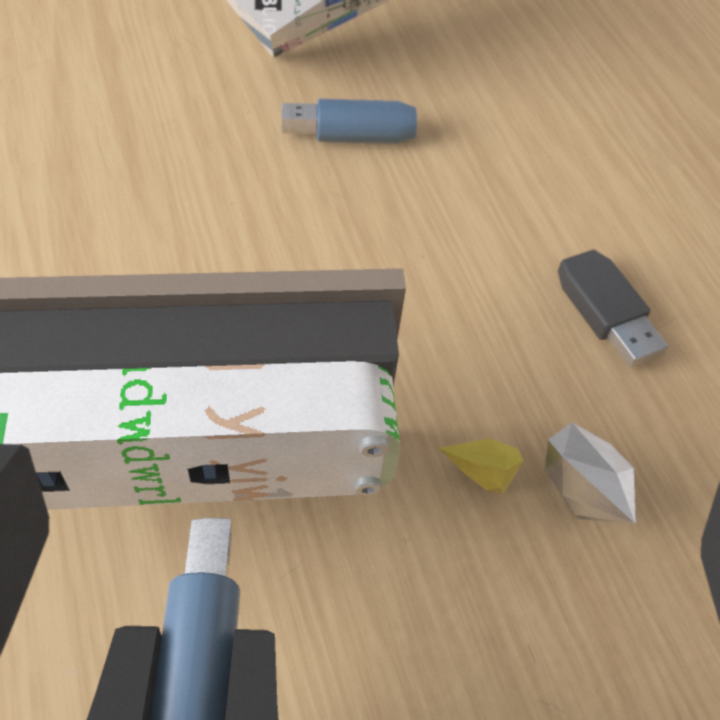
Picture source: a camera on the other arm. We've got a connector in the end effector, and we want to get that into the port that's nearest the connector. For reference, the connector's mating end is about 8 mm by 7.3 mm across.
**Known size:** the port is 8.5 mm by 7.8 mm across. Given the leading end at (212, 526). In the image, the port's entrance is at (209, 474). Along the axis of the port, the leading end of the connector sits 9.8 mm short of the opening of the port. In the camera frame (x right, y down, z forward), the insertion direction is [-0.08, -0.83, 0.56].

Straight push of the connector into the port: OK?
No. Swing the connector's rear end 5° right, pivoting on its leading end. Shift the connector 1 mm left and 2 mm closer to the camera. Then guide it straight in.
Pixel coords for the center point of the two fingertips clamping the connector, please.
(199, 637)
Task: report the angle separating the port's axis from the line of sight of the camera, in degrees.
63
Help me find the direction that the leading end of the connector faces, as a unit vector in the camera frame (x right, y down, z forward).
[0.00, -0.80, 0.59]
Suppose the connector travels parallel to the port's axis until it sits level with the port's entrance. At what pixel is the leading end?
(213, 480)
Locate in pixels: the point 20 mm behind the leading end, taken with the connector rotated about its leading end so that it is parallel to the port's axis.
(210, 631)
